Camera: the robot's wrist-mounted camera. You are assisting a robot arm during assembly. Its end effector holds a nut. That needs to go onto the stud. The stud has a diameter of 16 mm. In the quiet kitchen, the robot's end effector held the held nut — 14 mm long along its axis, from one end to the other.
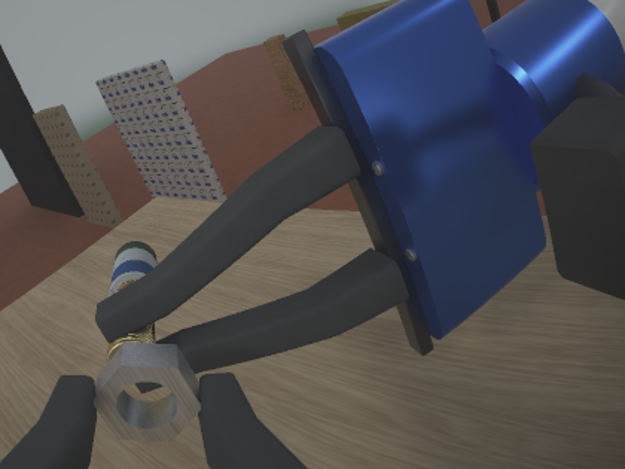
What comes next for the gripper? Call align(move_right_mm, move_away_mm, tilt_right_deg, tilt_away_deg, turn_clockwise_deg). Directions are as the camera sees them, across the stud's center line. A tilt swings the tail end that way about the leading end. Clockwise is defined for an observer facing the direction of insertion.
align(-5.2, 0.3, 2, -1, 0)
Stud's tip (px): (131, 362)
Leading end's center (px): (148, 379)
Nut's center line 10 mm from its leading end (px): (147, 398)
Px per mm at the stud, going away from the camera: 2.7
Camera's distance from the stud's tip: 15.5 cm
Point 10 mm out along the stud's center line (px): (130, 378)
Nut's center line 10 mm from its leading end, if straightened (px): (148, 398)
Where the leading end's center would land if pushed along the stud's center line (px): (148, 361)
